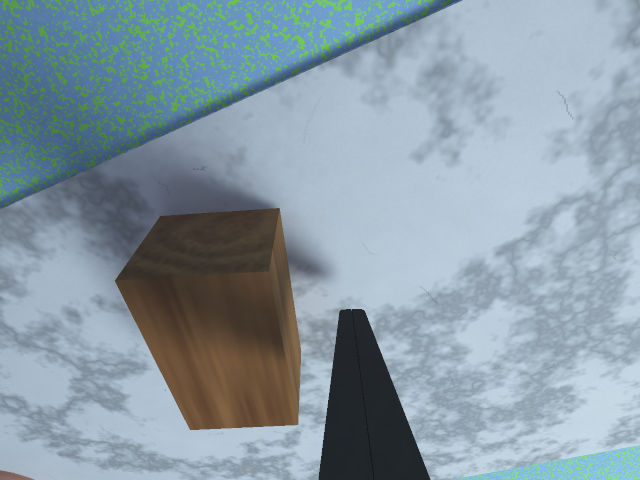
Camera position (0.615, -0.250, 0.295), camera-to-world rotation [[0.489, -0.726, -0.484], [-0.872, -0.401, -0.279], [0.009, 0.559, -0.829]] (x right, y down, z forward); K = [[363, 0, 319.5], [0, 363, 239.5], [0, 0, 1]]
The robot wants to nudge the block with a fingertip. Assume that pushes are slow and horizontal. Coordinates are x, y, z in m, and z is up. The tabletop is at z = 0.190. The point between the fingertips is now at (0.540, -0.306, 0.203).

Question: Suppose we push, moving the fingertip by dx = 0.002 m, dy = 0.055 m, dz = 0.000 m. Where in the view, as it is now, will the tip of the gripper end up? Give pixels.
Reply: (203, 247)

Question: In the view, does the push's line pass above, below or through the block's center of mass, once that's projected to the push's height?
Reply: Above it

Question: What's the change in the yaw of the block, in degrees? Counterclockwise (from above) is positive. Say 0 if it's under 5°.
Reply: 35
